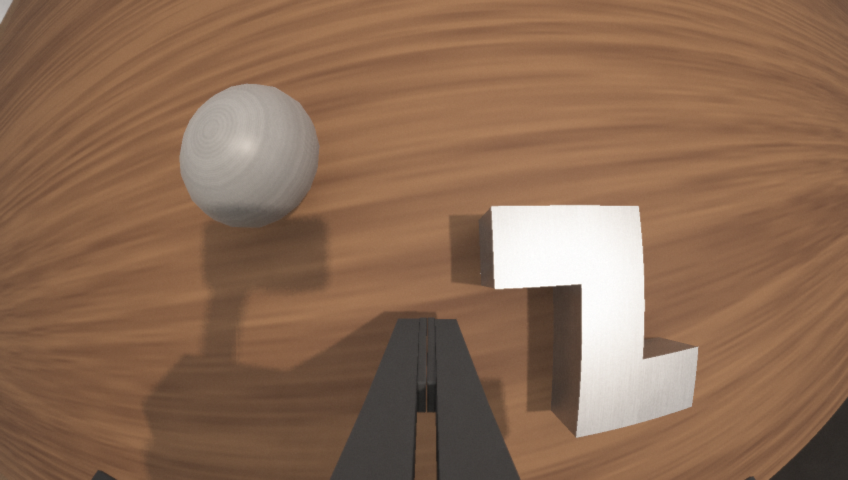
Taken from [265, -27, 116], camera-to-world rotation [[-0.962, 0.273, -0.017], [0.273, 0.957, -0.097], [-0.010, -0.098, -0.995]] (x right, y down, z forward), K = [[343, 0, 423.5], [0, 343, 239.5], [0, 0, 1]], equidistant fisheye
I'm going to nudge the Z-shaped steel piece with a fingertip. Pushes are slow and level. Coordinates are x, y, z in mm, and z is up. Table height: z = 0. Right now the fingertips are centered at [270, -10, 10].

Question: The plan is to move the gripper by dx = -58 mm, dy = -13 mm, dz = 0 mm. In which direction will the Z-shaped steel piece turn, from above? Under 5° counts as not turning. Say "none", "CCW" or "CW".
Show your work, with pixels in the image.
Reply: The push goes from [427, 331] to [583, 240].
In the image, it goes mostly right.
The center of mass is at [596, 319].
The push's line passes above the center of mass.
Pushing right, above the center of mass, turns it clockwise.
Answer: CW

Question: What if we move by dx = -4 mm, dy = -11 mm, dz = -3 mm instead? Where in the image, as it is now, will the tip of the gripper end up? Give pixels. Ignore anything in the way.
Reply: [429, 294]
